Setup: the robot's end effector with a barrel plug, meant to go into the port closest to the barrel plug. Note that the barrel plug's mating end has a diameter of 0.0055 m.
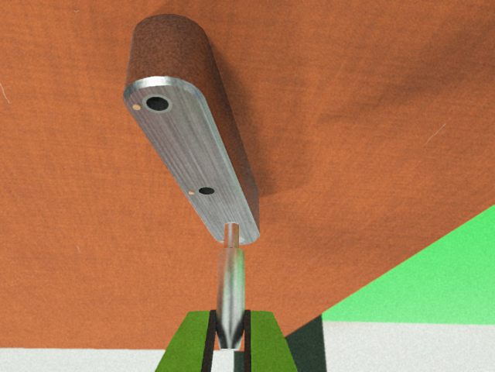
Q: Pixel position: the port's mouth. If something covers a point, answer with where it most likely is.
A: x=206, y=190
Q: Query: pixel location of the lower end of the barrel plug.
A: x=231, y=223
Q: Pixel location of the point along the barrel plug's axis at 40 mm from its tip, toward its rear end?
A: x=229, y=335
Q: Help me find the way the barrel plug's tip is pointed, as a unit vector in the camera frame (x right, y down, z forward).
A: [0.00, -0.89, 0.45]
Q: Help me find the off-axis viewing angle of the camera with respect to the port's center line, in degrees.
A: 63°
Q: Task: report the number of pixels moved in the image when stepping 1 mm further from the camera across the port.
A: 1.3
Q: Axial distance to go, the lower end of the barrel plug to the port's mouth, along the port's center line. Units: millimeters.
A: 7.9 mm
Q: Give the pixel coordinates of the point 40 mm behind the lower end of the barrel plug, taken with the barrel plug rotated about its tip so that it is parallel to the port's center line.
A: x=231, y=335
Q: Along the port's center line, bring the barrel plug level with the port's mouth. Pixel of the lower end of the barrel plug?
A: x=231, y=204
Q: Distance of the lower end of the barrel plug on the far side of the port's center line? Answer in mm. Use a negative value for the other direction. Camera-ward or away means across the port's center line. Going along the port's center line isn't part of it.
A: 11.1
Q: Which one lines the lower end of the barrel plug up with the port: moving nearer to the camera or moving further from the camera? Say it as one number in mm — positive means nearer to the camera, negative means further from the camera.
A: 11.1
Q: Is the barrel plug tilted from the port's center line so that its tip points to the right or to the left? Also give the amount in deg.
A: right, 1°
